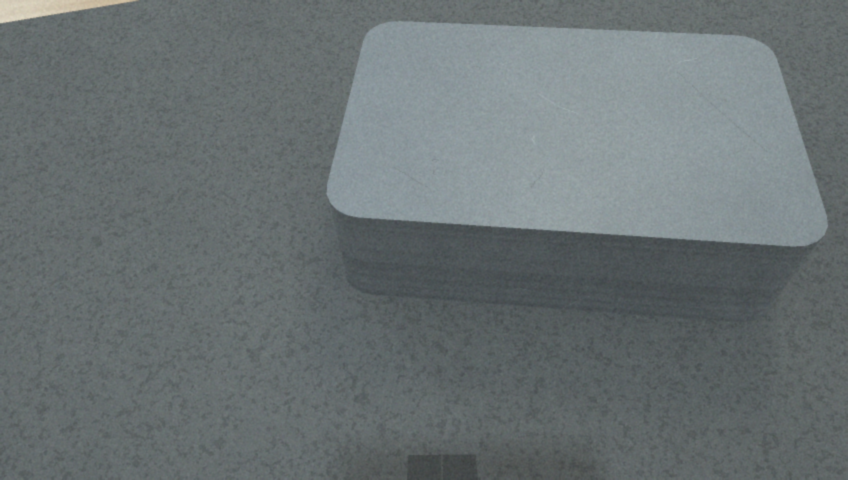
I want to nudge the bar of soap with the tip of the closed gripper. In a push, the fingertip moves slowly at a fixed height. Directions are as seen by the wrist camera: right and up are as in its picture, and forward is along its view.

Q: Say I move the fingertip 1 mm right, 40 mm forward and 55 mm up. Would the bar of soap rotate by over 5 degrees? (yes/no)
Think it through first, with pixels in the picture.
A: The push goes from (442, 473) to (440, 176).
In the picture, it goes mostly up.
The center of mass is at (558, 162). Projected to the push's height, it's at (555, 177).
The push's line passes left of the center of mass.
Pushing up, left of the center of mass, turns it clockwise.
Answer: yes

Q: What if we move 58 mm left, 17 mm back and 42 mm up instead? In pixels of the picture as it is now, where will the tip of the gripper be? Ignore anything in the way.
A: (49, 226)

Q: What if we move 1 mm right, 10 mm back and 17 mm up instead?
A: (452, 389)

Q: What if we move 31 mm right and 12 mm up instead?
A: (620, 405)
